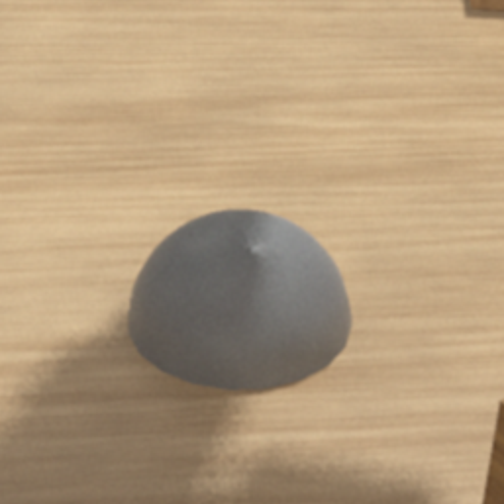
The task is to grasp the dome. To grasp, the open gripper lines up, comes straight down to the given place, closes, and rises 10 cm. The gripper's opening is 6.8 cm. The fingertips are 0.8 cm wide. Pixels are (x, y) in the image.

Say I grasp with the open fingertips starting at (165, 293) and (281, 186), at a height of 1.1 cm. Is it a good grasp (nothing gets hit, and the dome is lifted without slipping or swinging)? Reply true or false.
false
